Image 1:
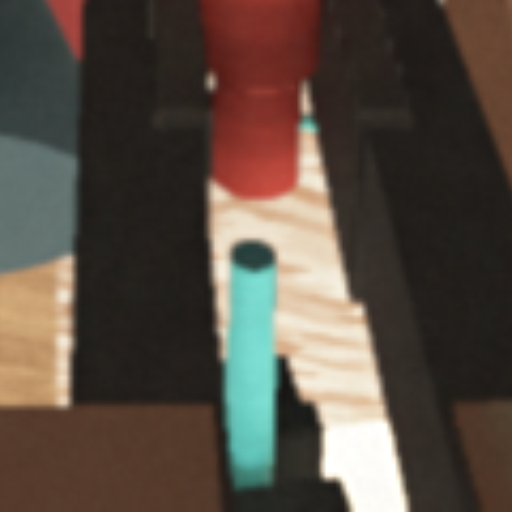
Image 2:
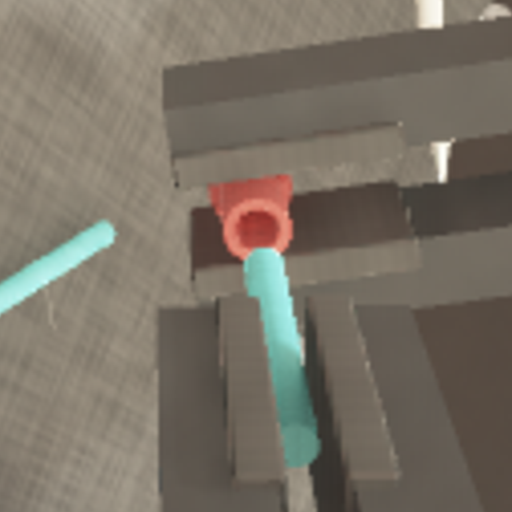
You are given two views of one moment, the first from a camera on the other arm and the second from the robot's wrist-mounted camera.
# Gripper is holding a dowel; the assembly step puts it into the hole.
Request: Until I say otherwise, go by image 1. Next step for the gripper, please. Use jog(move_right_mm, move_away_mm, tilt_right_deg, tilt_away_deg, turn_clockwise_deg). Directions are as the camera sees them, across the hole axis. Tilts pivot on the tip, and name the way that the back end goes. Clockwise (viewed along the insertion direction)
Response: jog(0.0, 0.0, 0, 0, 0)
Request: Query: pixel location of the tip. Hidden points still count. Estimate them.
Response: (253, 254)
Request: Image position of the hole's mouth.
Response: (255, 171)
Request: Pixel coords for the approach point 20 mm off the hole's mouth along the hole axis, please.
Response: (251, 341)
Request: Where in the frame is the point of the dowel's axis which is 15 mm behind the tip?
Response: (250, 379)
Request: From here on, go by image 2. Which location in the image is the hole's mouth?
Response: (257, 230)
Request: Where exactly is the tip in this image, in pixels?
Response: (263, 265)
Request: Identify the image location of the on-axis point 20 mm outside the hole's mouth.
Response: (270, 305)
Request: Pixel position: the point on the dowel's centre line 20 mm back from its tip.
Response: (277, 348)
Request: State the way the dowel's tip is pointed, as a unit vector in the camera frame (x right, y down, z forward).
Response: [0.01, -0.24, 0.97]
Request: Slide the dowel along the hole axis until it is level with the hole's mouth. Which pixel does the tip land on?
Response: (257, 230)
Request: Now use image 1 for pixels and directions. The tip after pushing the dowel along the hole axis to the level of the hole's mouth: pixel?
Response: (255, 171)
